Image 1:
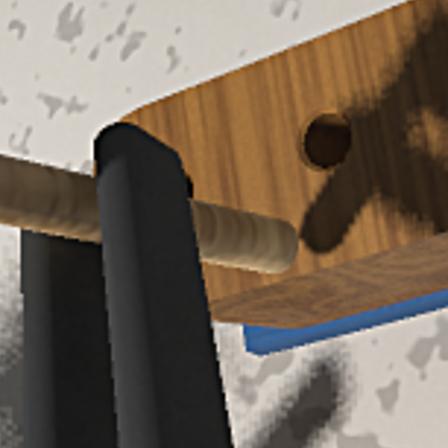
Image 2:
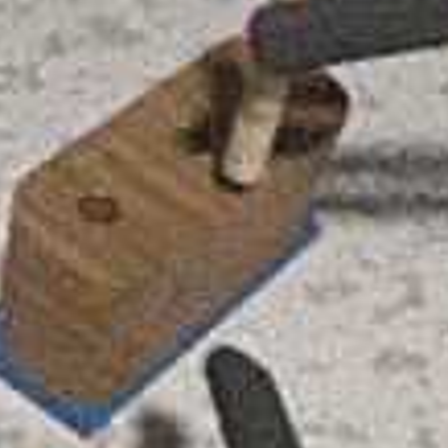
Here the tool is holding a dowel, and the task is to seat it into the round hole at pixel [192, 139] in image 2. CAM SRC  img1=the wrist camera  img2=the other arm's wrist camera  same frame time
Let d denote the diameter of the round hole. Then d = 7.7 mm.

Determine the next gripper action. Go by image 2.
Swing the dowel's tail end 2 degrees right, pivoting on its tip. Move the dowel 10 mm left and 11 mm farther from the camera. Then guide it straight in.

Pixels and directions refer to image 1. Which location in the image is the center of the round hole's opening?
x=324, y=139

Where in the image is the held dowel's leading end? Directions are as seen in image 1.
x=279, y=246

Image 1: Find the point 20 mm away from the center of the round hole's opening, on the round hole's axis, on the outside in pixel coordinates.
x=240, y=114

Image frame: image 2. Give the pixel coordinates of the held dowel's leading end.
x=240, y=170

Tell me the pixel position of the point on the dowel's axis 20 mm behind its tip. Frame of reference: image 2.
x=267, y=84

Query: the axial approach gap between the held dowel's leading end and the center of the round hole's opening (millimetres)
7 mm

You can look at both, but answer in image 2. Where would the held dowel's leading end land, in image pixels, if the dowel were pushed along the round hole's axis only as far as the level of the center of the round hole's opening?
x=231, y=195

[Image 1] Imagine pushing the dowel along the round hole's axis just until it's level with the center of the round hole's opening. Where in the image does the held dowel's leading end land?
x=306, y=251

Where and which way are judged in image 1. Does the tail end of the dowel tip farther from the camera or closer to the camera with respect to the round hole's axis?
Farther

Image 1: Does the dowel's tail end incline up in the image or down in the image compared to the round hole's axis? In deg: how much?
0 degrees
